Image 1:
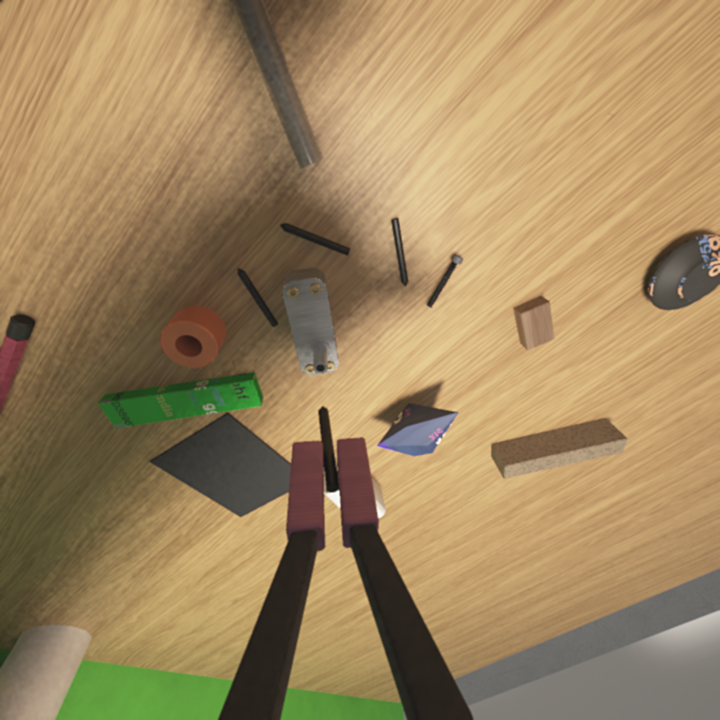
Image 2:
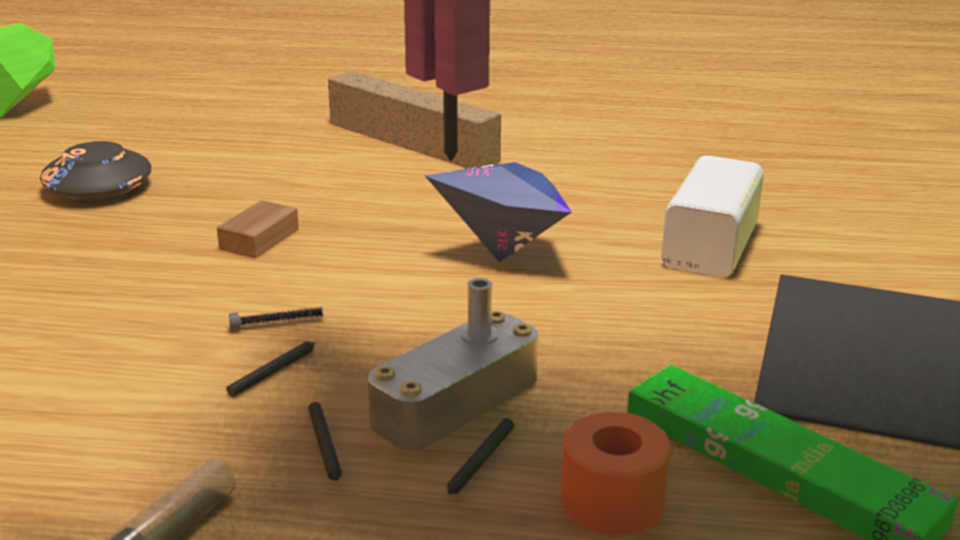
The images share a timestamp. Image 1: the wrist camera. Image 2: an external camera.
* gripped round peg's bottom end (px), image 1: [322, 406]
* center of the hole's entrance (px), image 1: [320, 368]
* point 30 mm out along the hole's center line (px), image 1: [321, 406]
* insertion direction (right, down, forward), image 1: [-0.11, -0.54, 0.84]
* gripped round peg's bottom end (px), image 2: [451, 160]
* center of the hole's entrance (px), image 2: [479, 283]
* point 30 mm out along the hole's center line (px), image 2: [480, 191]
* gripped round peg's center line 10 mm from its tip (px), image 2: [450, 126]
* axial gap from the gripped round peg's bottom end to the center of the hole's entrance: 41.9 mm
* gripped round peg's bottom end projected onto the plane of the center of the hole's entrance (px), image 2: [451, 292]
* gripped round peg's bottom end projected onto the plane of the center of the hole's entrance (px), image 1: [321, 351]

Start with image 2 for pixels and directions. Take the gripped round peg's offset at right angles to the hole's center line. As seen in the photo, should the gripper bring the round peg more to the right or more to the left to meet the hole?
It should bring it more to the right.

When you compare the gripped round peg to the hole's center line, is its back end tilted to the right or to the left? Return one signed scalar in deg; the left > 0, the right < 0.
0

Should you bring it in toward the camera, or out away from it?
Out away from it

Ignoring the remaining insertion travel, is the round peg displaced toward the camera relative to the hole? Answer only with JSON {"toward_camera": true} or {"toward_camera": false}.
{"toward_camera": true}

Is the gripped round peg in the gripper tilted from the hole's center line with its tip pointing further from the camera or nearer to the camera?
nearer
